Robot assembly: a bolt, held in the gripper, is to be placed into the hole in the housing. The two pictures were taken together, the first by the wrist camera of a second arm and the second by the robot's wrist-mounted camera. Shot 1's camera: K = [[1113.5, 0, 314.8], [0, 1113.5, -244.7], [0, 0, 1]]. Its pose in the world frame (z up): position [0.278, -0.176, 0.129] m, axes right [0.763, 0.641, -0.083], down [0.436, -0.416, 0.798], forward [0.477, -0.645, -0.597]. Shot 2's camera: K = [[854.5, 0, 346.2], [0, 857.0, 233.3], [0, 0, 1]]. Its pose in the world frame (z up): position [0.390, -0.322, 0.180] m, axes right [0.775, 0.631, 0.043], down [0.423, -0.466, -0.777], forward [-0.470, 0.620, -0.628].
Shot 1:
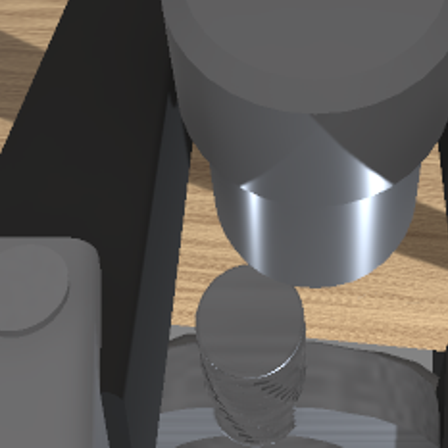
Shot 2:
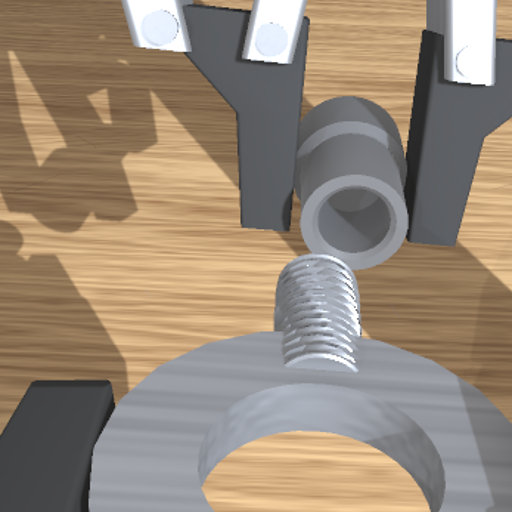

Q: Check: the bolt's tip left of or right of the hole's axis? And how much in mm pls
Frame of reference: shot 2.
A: Left, 5.3 mm
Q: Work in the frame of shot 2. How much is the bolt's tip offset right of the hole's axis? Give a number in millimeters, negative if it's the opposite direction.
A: -5.3
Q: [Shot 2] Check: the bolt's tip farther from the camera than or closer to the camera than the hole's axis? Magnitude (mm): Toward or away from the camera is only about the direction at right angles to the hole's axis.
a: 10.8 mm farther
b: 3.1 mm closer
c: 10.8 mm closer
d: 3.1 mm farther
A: b
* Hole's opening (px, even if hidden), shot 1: (315, 183)
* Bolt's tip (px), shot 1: (249, 317)
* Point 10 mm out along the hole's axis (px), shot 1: (315, 239)
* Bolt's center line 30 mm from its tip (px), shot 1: (261, 425)
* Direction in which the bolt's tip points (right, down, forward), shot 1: [0.00, -0.73, -0.69]
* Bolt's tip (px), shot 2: (317, 286)
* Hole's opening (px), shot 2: (354, 223)
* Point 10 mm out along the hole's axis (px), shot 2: (357, 259)
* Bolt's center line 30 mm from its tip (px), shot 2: (319, 467)
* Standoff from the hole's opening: 20.8 mm
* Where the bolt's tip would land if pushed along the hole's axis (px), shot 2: (316, 206)
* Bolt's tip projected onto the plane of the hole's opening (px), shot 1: (238, 212)
